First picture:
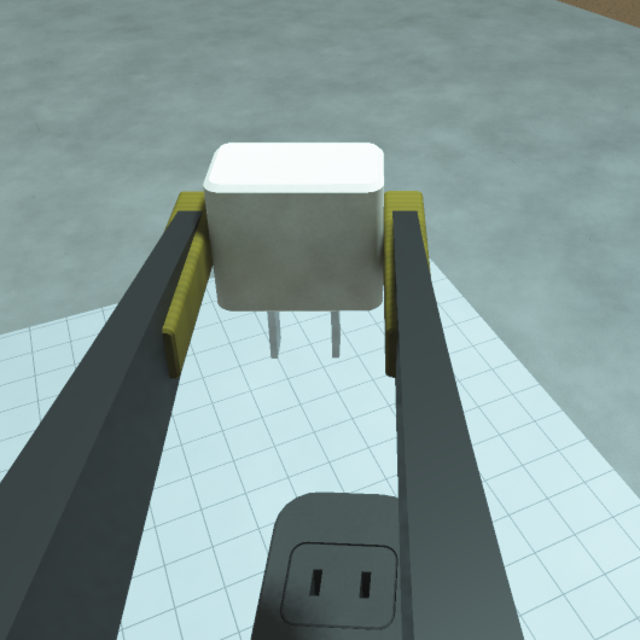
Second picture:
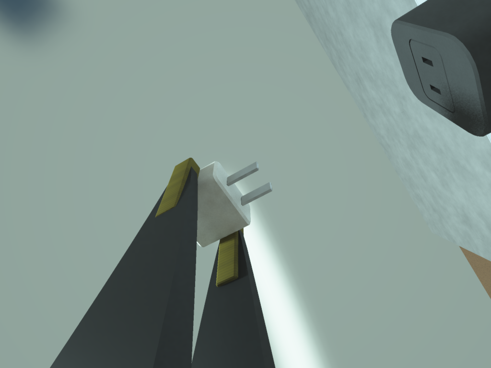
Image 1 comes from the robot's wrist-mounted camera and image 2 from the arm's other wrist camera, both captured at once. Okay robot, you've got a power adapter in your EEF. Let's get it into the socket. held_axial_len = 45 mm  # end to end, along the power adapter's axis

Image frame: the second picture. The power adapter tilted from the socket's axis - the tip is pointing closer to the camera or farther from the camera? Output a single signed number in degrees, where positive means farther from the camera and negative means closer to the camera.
0
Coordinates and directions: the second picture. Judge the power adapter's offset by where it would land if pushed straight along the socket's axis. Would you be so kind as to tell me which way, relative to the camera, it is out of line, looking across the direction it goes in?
Away from the camera
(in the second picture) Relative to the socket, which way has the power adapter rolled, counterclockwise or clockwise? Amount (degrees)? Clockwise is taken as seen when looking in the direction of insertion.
4 degrees counterclockwise
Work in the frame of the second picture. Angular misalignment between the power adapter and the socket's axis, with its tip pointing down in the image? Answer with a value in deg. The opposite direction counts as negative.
1
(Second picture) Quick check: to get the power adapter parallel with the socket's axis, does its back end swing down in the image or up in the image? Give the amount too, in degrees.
1 degree down
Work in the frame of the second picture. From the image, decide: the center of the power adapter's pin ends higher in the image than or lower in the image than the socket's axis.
lower
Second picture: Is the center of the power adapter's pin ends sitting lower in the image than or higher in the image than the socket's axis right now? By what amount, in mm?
3 mm lower
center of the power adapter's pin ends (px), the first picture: (306, 349)
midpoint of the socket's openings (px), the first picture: (340, 583)
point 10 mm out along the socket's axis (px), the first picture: (338, 559)
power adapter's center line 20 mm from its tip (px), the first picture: (302, 272)
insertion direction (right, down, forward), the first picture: [0.01, 0.87, 0.50]
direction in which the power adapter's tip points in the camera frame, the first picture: [-0.01, 0.87, 0.50]
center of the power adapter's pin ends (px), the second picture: (264, 175)
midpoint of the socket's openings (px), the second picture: (431, 75)
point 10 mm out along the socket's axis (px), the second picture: (406, 89)
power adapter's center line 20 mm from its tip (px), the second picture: (228, 195)
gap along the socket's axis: 78 mm
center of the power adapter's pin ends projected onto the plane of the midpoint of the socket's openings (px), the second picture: (431, 83)
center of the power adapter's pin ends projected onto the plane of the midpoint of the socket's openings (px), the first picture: (325, 576)
